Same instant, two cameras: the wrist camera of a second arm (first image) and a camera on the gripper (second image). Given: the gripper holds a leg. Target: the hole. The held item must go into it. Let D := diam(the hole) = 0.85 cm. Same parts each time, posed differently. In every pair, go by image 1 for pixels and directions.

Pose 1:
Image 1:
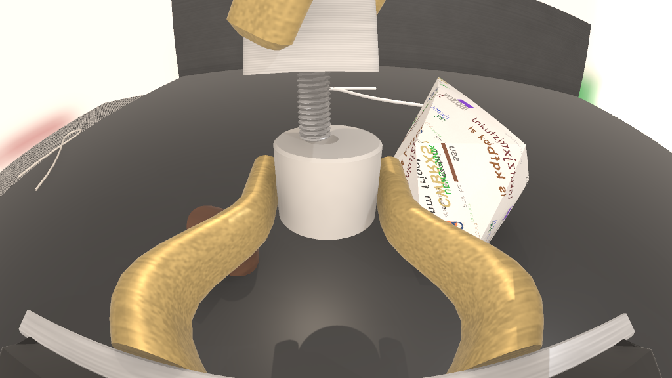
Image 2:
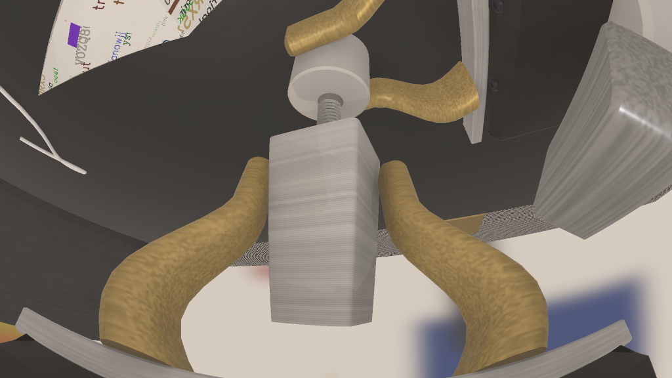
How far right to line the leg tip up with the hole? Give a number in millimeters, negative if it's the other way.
+1.6
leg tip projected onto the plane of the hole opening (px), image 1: [314, 137]
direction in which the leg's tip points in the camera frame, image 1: [0.00, 0.85, 0.52]

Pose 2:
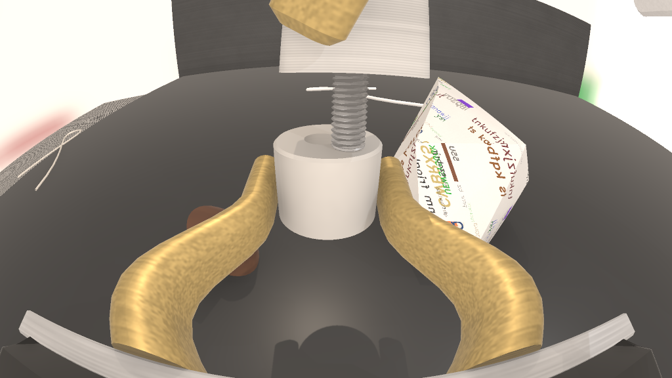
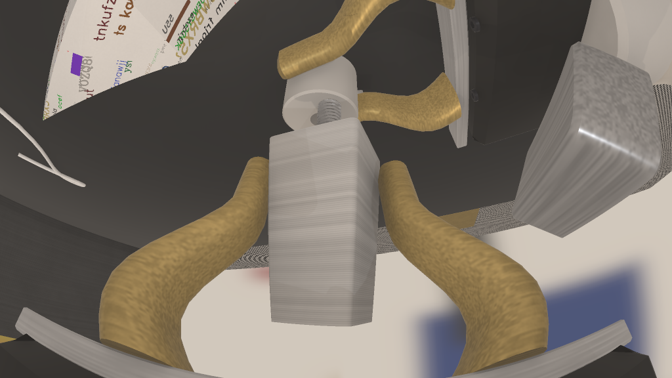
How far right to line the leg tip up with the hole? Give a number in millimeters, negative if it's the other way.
-6.4
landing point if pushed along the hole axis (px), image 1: [347, 146]
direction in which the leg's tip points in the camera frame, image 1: [-0.02, 0.87, 0.49]

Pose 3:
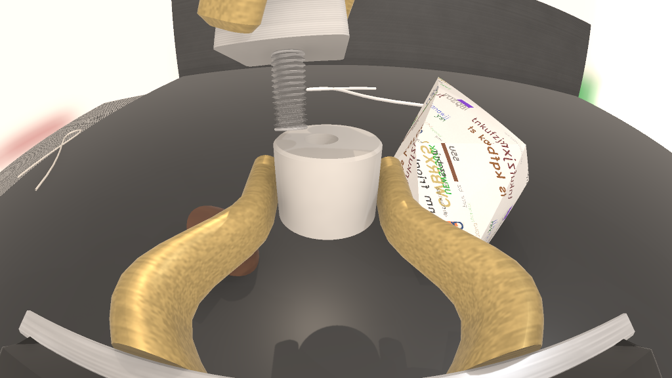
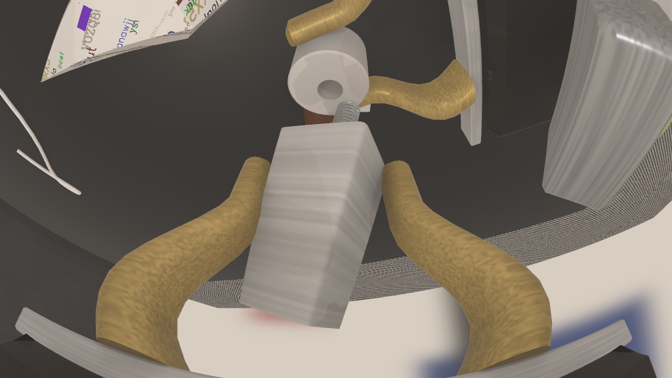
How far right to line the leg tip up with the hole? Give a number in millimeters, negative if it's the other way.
+7.1
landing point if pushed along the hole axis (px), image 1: [291, 144]
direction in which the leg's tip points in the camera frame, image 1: [0.04, 0.96, 0.27]

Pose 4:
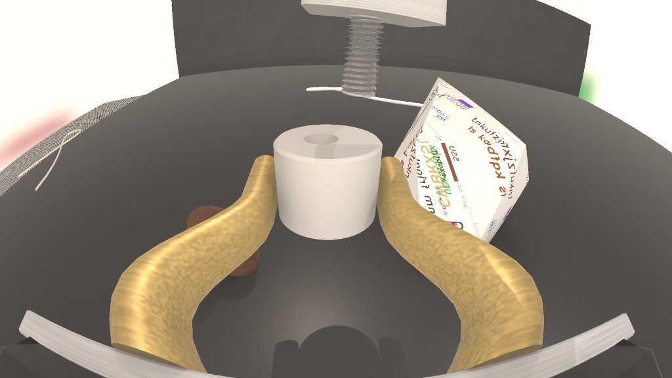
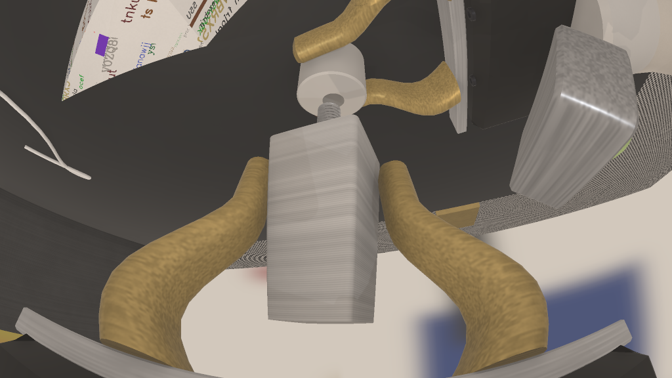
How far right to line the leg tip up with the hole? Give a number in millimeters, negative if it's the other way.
-8.3
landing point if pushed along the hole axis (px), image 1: [355, 141]
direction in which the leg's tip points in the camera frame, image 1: [-0.10, 0.85, 0.51]
